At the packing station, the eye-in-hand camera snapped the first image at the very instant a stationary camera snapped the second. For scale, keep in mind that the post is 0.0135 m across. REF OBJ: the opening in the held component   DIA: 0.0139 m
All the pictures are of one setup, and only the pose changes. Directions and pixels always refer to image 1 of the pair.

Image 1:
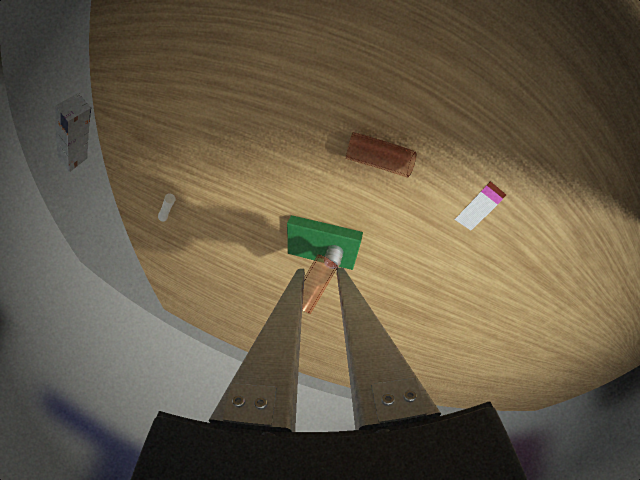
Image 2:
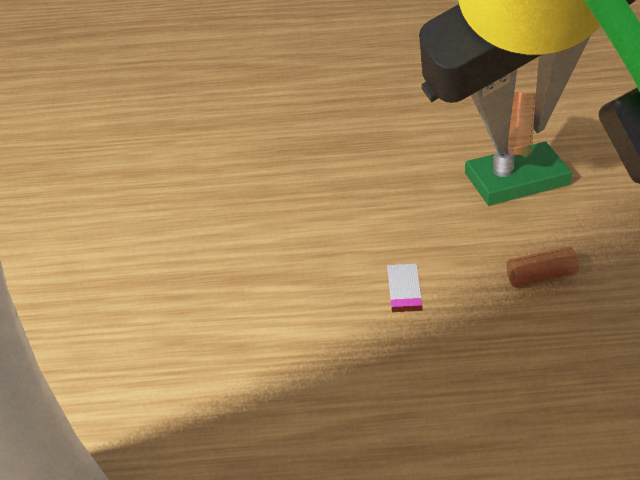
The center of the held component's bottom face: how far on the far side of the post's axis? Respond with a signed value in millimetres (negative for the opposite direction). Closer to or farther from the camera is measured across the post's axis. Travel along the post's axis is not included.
-12.8
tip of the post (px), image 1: (331, 264)
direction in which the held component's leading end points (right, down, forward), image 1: [0.50, -0.84, 0.20]

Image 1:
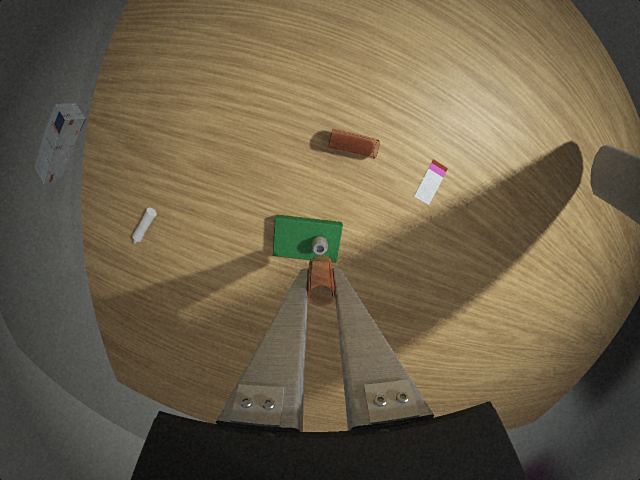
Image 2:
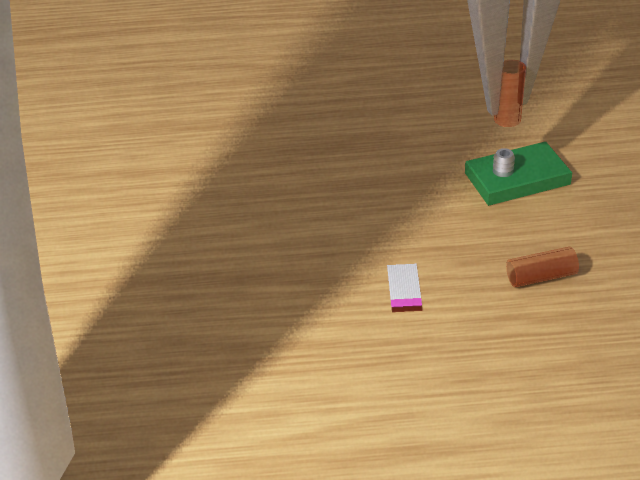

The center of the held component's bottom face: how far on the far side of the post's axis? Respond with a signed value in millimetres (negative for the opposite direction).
0.0
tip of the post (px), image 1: (319, 249)
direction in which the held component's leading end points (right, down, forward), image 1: [-0.01, -0.40, 0.92]

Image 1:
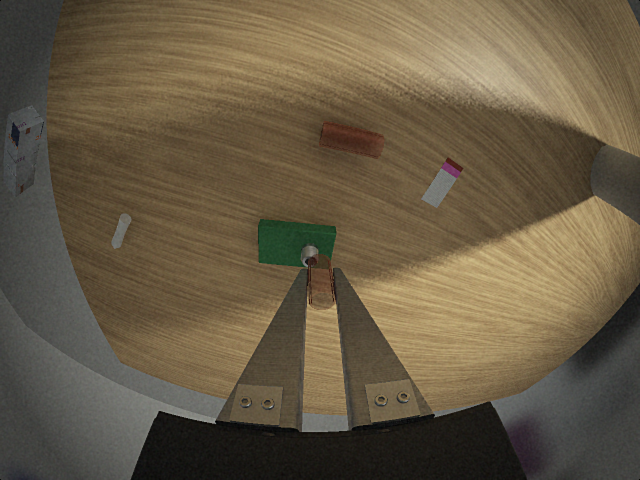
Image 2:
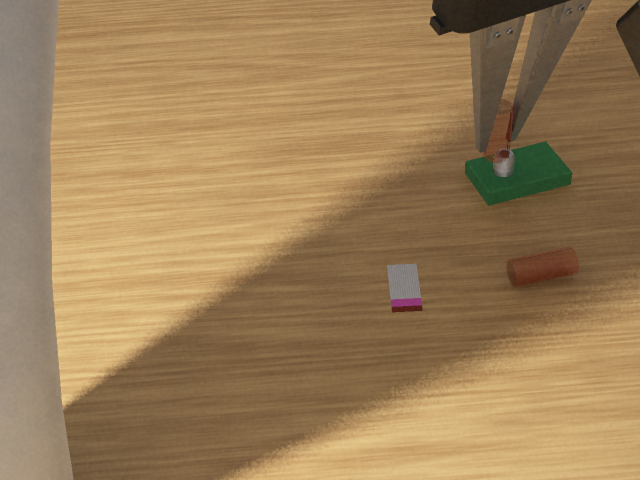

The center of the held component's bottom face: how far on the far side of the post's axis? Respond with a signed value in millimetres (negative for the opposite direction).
-0.4
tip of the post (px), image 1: (309, 261)
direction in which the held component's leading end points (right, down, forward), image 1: [-0.05, -0.53, 0.85]

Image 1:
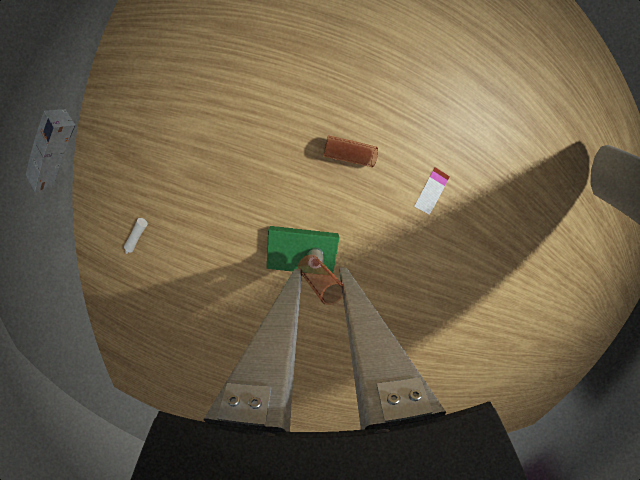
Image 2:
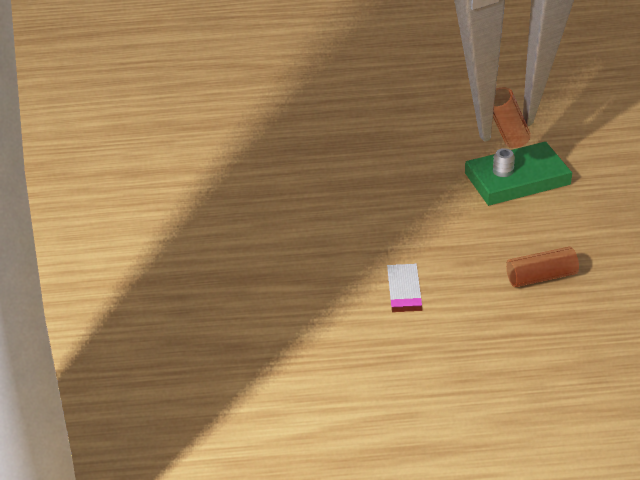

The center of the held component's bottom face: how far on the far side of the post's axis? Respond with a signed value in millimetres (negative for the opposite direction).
-5.8
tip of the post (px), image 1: (315, 262)
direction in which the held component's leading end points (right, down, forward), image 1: [-0.42, -0.38, 0.82]

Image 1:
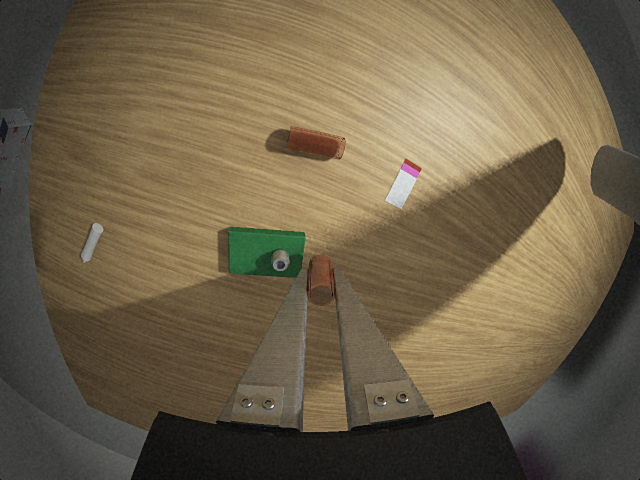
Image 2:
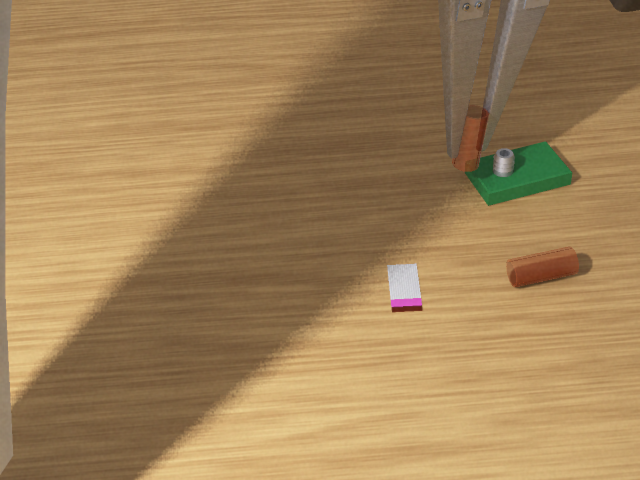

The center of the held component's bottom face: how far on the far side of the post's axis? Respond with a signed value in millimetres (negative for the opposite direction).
4.4
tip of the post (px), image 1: (280, 264)
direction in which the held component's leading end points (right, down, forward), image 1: [-0.01, -0.40, 0.92]
